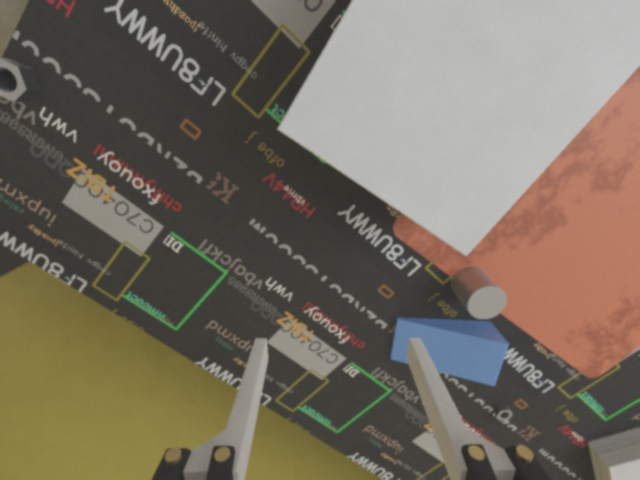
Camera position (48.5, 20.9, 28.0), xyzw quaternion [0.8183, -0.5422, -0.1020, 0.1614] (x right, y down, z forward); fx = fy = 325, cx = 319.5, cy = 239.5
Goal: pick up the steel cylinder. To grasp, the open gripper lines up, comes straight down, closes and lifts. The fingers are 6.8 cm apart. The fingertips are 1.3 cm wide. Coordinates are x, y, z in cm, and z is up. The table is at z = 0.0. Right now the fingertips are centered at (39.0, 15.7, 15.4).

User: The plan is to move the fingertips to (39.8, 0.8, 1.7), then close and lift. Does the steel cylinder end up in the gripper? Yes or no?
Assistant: Yes

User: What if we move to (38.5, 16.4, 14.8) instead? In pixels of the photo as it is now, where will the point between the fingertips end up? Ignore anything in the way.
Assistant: (321, 343)

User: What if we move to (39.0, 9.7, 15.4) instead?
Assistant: (444, 385)

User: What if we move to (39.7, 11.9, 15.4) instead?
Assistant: (415, 361)

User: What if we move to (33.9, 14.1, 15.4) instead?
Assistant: (327, 427)
